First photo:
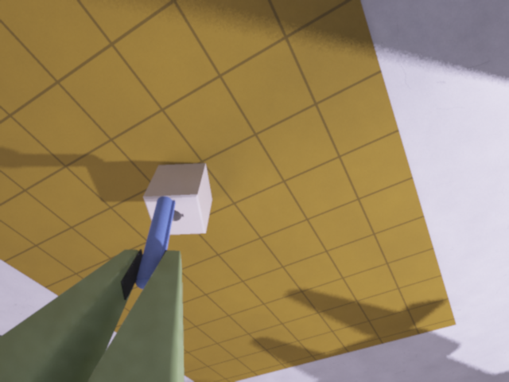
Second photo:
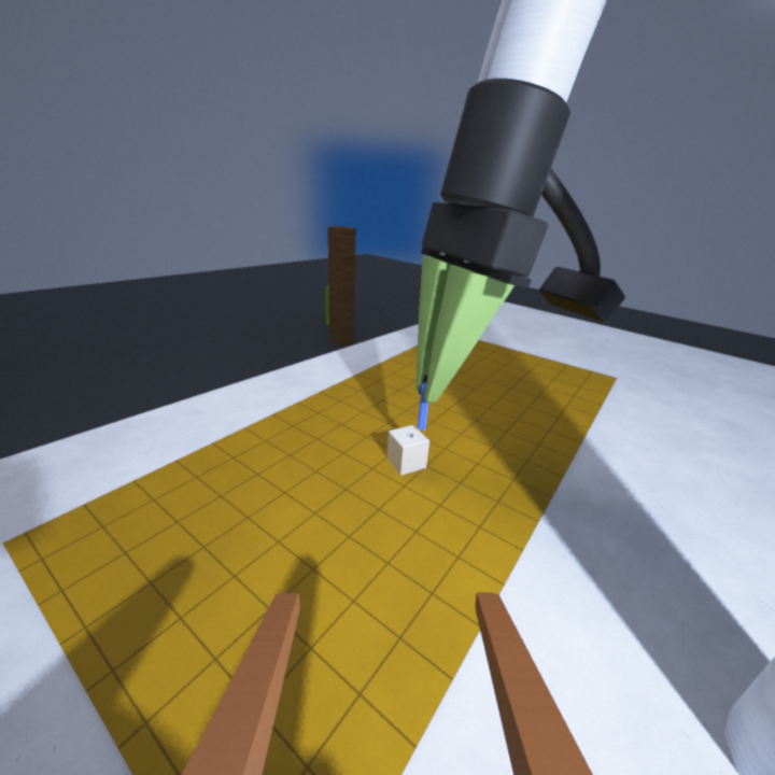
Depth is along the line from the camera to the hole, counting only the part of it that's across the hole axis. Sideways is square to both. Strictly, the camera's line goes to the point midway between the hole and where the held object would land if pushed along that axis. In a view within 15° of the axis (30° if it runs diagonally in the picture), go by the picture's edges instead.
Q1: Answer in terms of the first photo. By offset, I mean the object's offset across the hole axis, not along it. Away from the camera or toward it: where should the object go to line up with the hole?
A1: Away from it
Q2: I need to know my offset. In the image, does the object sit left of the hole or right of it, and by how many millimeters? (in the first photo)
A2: Left of it, 6.2 mm
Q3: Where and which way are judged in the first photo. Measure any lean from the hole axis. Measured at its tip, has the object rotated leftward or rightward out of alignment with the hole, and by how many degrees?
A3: Leftward, 5°
